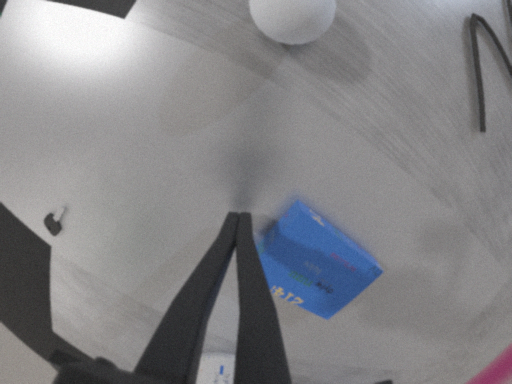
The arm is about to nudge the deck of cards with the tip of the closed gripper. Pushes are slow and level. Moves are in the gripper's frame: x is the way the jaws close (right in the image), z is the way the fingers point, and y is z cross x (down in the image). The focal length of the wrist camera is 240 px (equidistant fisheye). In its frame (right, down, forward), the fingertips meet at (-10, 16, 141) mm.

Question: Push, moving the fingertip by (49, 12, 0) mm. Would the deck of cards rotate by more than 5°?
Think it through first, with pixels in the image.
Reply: The push goes from (239, 218) to (318, 237).
In the image, it goes mostly right.
The center of mass is at (315, 268).
The push's line passes above the center of mass.
Pushing right, above the center of mass, turns it clockwise.
Answer: Yes
